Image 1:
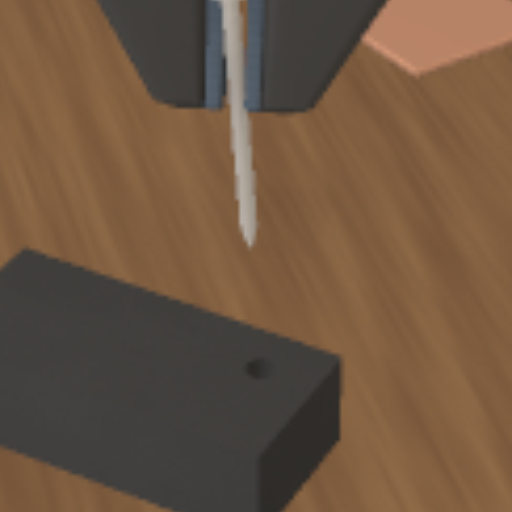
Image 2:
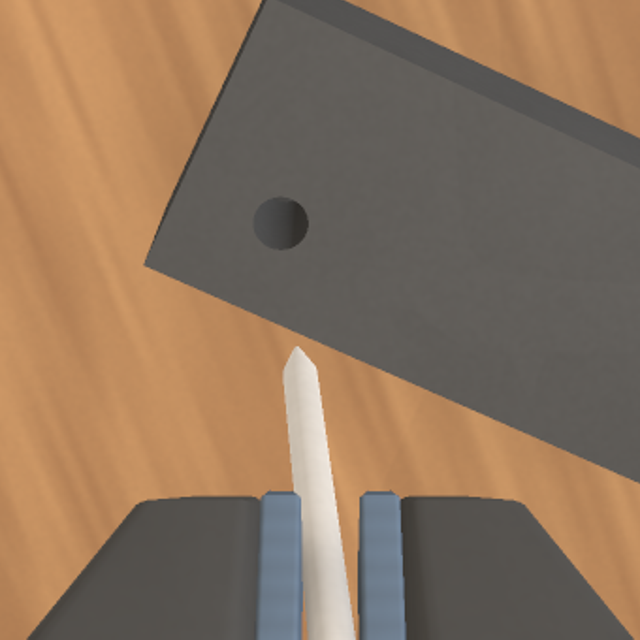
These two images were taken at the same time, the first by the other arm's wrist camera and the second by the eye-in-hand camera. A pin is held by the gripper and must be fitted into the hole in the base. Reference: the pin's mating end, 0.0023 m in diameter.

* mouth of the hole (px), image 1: (261, 368)
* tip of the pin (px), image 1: (250, 247)
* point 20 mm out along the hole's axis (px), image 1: (262, 257)
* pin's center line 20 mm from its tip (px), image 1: (239, 118)
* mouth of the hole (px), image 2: (280, 223)
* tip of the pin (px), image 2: (296, 348)
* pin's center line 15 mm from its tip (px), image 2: (312, 474)
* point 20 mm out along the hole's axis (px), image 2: (270, 317)
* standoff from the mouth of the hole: 20 mm
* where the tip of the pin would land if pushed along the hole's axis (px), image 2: (302, 250)
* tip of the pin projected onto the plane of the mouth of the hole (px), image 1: (249, 357)
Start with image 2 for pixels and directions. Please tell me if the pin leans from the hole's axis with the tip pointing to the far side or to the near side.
near side
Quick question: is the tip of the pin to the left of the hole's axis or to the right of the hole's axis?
right
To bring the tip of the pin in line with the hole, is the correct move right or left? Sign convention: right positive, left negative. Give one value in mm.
-2
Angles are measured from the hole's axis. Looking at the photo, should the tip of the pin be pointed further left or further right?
It should be pointed further right.
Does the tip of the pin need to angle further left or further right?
Further right
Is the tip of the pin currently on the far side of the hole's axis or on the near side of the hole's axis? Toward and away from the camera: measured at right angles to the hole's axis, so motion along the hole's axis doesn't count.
far side
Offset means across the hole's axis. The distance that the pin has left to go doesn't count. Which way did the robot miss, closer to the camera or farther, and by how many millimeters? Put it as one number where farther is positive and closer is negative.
+2 mm
